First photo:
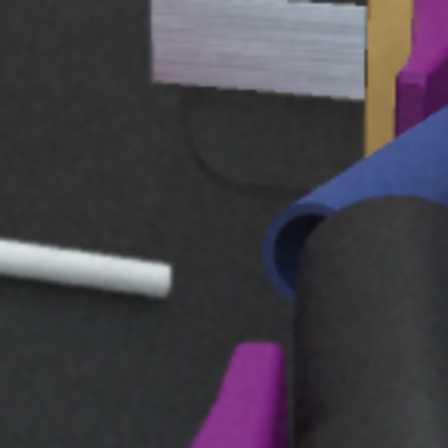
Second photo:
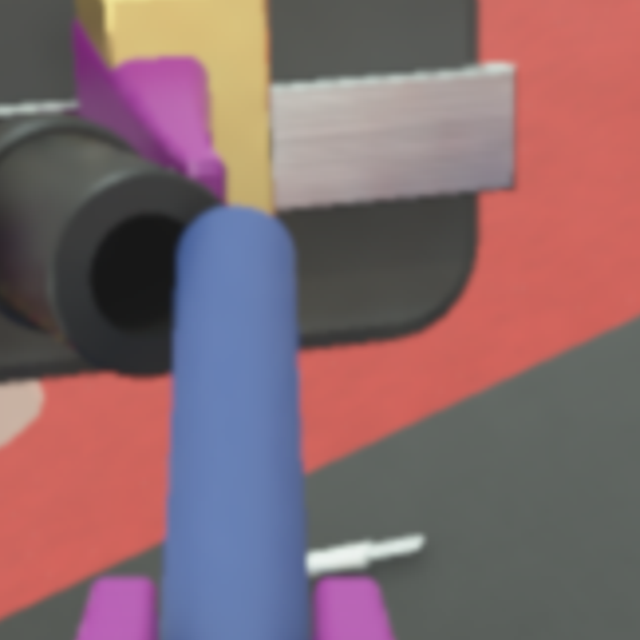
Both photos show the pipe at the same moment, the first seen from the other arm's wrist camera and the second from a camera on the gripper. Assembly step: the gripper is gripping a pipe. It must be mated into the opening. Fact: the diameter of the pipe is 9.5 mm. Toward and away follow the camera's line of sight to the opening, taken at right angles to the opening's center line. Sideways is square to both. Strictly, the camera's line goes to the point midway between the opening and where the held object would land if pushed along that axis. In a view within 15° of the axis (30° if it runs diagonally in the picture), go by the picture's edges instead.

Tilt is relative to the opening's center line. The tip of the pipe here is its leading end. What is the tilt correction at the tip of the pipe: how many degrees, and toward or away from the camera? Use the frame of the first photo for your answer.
19.1° away from the camera
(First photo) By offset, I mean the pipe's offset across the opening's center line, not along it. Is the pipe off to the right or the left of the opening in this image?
The left
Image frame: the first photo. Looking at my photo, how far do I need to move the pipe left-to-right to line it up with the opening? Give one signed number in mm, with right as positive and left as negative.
+6.8 mm
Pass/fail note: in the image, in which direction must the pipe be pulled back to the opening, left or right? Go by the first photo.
Right
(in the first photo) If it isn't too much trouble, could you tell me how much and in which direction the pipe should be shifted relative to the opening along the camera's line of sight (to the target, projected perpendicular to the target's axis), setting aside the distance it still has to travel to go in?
1.1 mm away from the camera
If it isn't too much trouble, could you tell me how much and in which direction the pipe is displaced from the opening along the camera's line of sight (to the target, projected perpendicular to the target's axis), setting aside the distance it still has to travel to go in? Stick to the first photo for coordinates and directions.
1.1 mm toward the camera
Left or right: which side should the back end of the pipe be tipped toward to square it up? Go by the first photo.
Left
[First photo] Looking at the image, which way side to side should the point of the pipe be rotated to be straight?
Right
